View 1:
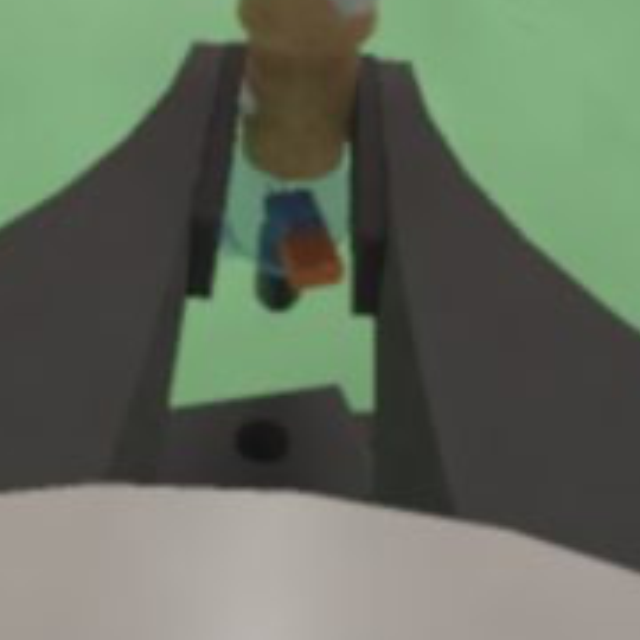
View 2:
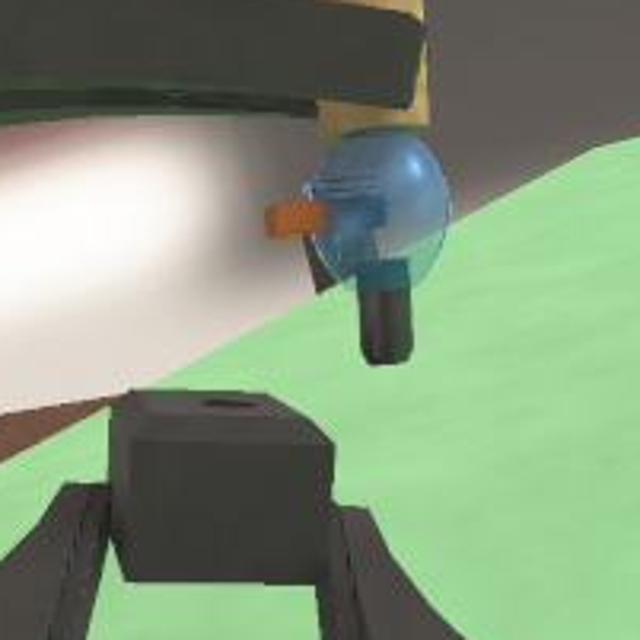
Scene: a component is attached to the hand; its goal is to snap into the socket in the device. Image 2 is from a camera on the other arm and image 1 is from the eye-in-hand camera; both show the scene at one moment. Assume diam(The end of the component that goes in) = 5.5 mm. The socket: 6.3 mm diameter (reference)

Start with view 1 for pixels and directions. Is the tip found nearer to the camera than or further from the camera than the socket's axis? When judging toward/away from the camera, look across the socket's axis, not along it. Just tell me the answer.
further
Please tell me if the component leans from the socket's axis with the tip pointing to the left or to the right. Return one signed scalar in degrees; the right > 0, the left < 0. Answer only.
0
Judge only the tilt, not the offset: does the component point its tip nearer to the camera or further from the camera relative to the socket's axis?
further
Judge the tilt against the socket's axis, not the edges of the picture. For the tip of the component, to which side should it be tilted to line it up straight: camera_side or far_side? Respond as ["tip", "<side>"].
["tip", "camera_side"]
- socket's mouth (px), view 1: (262, 440)
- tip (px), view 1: (277, 299)
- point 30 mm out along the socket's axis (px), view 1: (287, 209)
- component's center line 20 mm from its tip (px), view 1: (290, 169)
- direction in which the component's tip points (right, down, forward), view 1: [-0.04, 0.77, 0.64]
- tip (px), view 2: (388, 363)
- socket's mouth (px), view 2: (228, 403)
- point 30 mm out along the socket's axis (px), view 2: (244, 115)
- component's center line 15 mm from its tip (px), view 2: (379, 216)
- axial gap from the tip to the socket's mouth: 5.4 mm
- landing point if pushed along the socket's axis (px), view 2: (383, 415)
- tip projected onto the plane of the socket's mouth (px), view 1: (273, 335)
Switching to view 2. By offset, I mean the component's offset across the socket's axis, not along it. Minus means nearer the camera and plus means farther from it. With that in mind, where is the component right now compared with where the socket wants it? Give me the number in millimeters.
-2.0 mm
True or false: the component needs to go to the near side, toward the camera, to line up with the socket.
False
